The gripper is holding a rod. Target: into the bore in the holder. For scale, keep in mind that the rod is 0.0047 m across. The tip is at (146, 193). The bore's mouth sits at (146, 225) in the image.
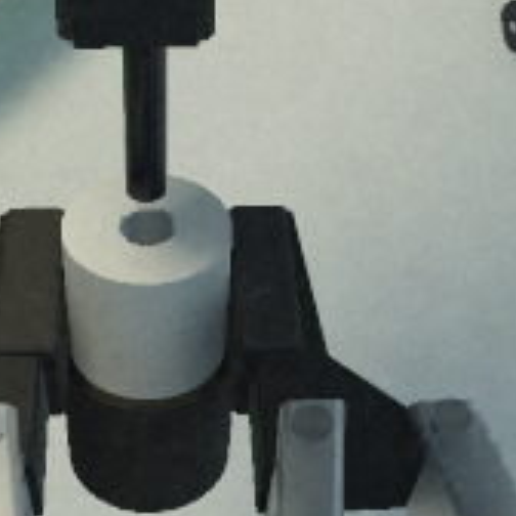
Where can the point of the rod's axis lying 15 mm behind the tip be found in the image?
(144, 82)
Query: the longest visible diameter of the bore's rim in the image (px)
55 px
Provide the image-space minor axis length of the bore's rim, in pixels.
35 px
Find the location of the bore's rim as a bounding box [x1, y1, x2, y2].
[119, 208, 174, 243]
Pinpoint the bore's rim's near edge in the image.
(146, 243)
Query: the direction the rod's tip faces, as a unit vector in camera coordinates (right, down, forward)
[0.01, 0.78, 0.63]
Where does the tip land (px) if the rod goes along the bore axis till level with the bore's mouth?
(146, 225)
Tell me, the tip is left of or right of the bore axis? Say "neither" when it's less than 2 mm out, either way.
neither
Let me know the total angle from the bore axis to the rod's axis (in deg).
0°
